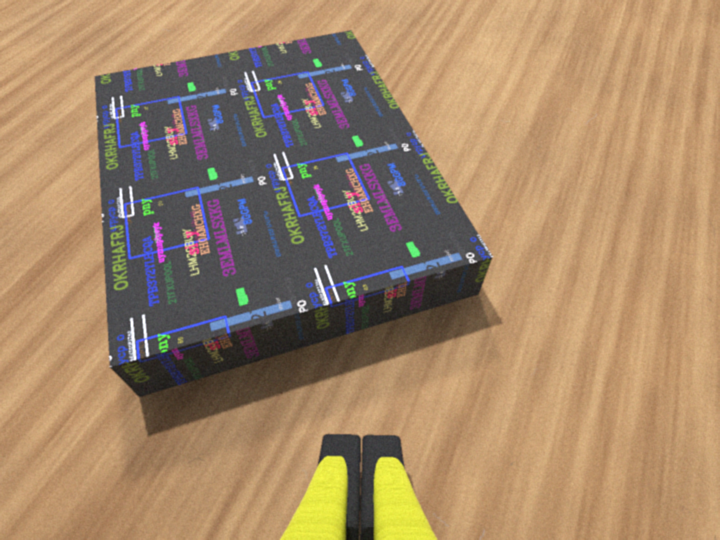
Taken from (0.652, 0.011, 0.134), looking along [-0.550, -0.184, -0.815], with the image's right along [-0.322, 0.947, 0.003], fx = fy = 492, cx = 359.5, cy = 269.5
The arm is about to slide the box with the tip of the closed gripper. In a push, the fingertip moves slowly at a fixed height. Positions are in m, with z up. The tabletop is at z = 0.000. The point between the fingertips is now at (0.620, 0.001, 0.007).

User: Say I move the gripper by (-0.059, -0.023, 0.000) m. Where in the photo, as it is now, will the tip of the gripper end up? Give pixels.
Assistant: (353, 254)

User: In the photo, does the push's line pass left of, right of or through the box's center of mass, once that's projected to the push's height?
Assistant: Right of it

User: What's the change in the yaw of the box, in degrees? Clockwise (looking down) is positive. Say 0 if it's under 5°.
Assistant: -8

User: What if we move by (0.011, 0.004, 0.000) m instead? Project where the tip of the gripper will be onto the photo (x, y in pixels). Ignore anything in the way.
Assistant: (361, 510)

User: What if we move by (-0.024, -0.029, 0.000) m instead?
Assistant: (291, 342)
